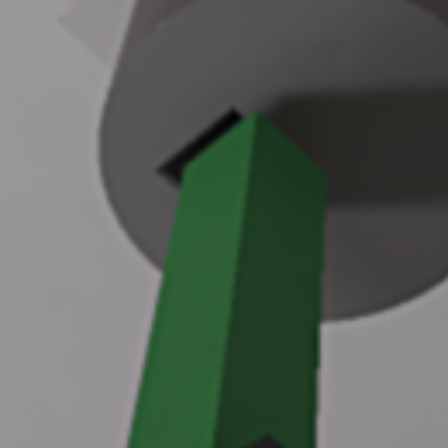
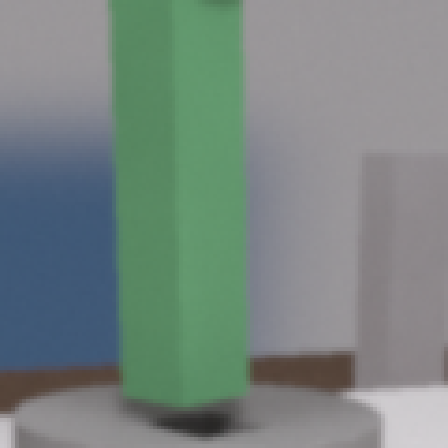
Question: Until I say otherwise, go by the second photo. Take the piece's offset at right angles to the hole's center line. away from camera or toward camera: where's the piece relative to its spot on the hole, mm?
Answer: away from camera, 4 mm
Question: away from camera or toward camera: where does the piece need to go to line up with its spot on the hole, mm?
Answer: toward camera, 4 mm
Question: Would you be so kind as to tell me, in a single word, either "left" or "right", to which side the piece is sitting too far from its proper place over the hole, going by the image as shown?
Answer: left
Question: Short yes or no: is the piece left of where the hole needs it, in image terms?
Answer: Yes
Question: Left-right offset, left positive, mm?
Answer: 4 mm
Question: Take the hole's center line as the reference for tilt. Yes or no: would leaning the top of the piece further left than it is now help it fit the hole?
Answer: no
